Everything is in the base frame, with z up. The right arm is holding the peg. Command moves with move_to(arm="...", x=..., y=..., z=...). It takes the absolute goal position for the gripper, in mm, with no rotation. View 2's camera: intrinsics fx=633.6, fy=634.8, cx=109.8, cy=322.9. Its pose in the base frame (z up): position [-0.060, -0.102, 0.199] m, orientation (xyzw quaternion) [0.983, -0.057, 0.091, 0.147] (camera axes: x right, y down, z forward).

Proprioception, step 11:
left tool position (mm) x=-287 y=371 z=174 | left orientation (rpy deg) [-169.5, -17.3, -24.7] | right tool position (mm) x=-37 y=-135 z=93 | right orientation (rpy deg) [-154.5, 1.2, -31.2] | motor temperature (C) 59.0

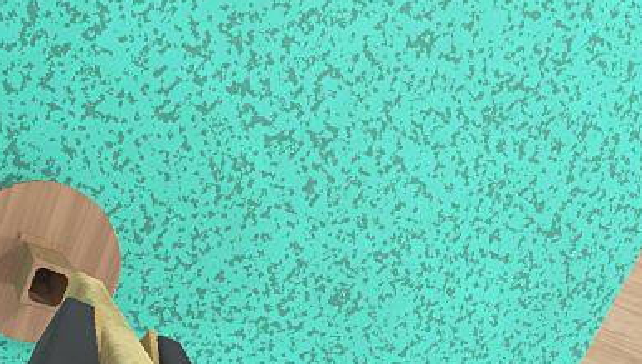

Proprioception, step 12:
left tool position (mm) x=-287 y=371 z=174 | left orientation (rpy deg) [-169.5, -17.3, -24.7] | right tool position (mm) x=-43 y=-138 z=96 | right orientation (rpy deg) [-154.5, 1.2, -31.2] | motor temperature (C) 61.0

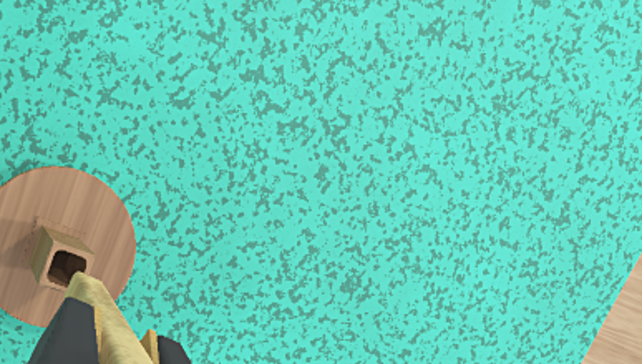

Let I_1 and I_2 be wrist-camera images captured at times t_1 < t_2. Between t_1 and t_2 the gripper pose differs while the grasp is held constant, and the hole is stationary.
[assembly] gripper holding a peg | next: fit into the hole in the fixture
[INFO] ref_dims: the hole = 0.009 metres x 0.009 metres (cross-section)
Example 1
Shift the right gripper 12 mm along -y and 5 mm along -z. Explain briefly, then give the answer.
Now at x=-43 y=-138 z=96
Move by x=0 y=-12 z=-5
x: -43 + 0 = -43
y: -138 - 12 = -150
z: 96 - 5 = 91
Answer: move_to(arm="right", x=-43, y=-150, z=91)

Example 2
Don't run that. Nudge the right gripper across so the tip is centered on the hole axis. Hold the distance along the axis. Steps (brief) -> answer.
Now at x=-43 y=-138 z=96
Move by x=-2 y=3 z=0
x: -43 - 2 = -45
y: -138 + 3 = -135
z: 96 + 0 = 96
Answer: move_to(arm="right", x=-45, y=-135, z=96)

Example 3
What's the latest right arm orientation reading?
[-154.5, 1.2, -31.2]
